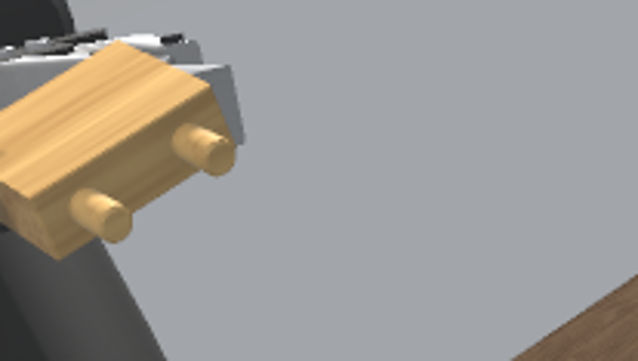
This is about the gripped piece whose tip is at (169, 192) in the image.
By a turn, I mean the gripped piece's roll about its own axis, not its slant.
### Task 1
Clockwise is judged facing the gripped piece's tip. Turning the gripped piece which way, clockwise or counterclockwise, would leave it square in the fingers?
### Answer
Clockwise

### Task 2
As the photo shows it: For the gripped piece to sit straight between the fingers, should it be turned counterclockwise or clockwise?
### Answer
Clockwise
